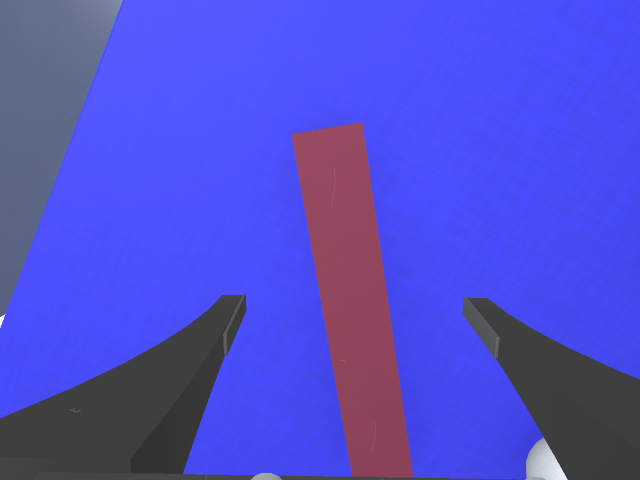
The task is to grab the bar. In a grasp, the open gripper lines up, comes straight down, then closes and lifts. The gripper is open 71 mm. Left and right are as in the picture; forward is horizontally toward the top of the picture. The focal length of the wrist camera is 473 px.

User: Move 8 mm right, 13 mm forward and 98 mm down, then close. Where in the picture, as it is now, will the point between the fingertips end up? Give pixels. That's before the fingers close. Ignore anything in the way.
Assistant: [359, 211]

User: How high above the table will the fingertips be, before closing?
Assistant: 11 mm

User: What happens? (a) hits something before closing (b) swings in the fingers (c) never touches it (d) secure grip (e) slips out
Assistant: d

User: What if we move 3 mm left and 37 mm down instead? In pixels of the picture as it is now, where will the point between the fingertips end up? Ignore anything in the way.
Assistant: [341, 269]

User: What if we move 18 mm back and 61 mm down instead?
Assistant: [345, 291]

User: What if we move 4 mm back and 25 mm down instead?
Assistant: [350, 289]

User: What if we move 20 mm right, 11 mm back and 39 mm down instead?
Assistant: [396, 293]
